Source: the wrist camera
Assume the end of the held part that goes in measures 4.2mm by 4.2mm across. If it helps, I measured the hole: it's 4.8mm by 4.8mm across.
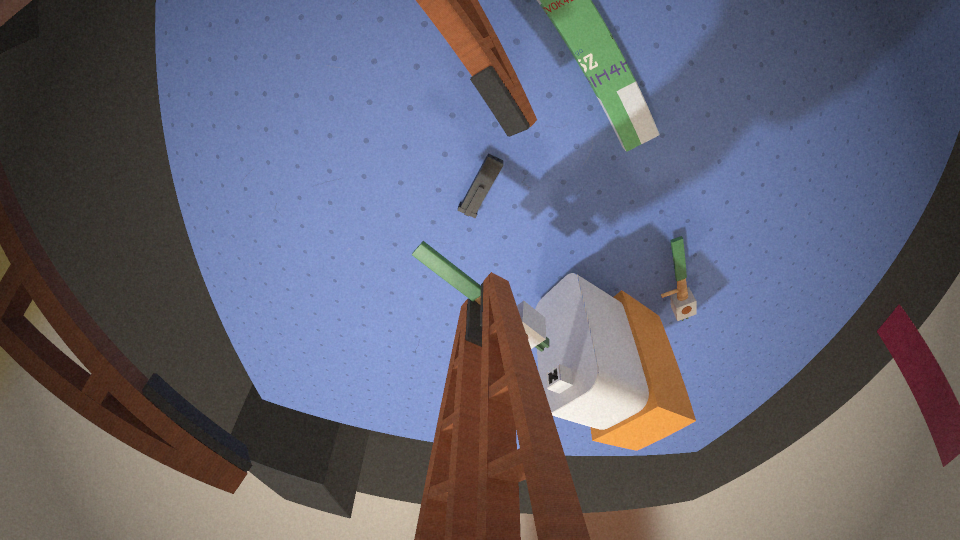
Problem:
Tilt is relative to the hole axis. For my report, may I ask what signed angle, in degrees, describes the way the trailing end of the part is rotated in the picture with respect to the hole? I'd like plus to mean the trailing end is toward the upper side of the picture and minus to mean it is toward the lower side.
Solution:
+10°
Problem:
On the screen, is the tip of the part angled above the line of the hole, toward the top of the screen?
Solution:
No
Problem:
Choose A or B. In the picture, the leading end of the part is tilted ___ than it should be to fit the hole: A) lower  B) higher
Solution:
A
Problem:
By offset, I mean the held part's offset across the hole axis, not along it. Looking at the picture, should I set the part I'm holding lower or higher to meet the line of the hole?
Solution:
lower
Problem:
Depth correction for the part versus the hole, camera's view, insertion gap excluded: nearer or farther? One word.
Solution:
nearer
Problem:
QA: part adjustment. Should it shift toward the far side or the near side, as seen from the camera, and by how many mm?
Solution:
Near side, 1.8 mm
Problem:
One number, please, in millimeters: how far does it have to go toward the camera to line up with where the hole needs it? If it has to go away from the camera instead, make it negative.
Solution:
+1.8 mm
